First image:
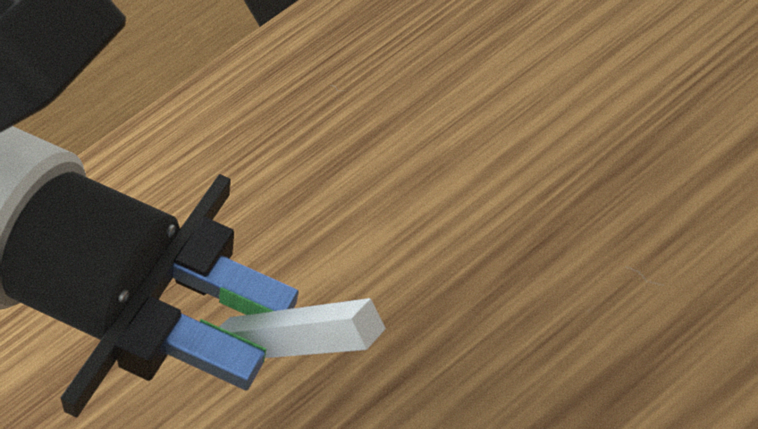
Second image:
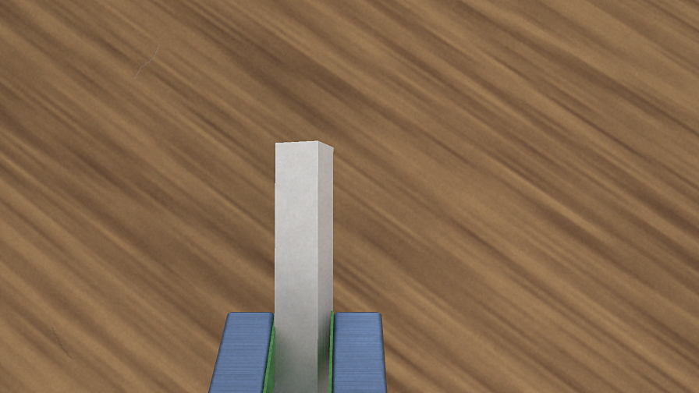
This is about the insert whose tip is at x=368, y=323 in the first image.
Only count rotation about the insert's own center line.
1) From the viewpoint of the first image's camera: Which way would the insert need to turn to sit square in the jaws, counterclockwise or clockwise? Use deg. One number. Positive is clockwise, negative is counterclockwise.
-17.0
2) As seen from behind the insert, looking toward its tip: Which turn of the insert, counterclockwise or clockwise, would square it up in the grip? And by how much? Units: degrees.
clockwise, 17.0°
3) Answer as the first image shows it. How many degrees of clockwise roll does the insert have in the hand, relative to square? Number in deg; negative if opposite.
+17.0
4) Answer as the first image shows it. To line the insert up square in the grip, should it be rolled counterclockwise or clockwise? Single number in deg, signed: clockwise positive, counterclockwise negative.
-17.0
